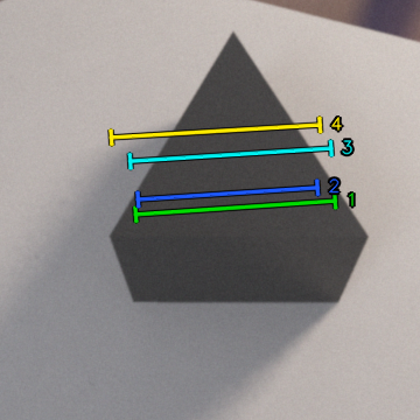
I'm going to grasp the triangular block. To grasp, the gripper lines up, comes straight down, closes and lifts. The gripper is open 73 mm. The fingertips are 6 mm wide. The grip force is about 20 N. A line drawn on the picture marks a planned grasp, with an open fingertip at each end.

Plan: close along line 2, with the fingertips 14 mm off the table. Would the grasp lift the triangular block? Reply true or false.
true
